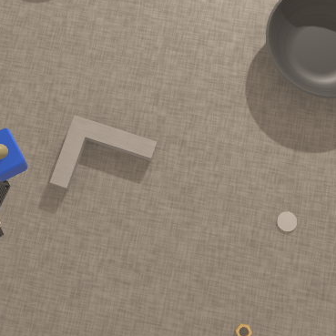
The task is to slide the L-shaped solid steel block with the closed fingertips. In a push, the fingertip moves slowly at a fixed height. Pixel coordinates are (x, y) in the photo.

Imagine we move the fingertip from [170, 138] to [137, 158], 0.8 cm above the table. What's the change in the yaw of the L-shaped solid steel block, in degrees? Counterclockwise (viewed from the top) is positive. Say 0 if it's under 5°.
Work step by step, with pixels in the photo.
In the photo, it goes mostly left.
The center of mass is at [96, 146].
The push's line passes below the center of mass.
Pushing left, below the center of mass, turns it clockwise.
Answer: -15
